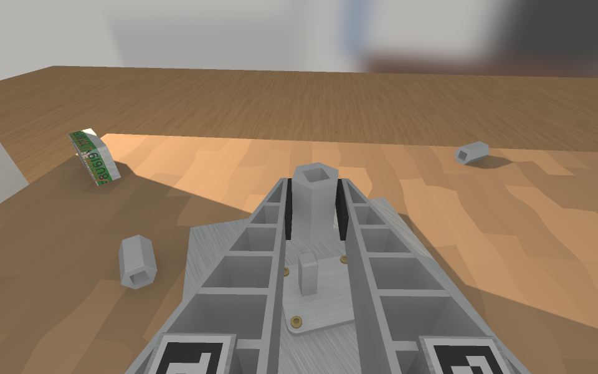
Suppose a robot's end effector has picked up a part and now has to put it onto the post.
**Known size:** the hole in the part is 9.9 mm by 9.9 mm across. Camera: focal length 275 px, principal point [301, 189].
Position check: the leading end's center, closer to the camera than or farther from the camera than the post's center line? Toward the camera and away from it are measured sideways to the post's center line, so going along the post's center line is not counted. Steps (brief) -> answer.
Leading end at [313, 228], post at [308, 257]
Gap along the axis ≈ 21.0 mm
Pushed straight on, it lands at [312, 255]
Its miss has a component of 2.4 px farther from the camera
Scale that way ≈ 1.39 px/mm
Offset = 2.4 / 1.39 = 1.7 mm
Answer: farther
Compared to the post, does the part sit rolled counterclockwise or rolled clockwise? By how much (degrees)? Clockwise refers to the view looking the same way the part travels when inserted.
counterclockwise, 6°
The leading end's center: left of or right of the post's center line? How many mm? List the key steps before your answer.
Leading end at [313, 228], post at [308, 257]
Gap along the axis ≈ 21.0 mm
Pushed straight on, it lands at [312, 255]
Its miss has a component of 4.0 px right
Scale that way ≈ 1.77 px/mm
Offset = 4.0 / 1.77 = 2.3 mm
Answer: right, 2.3 mm
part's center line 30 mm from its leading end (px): [315, 181]
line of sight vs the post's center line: 40°
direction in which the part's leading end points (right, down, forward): [0.00, 0.81, 0.59]
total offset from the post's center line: 2.8 mm
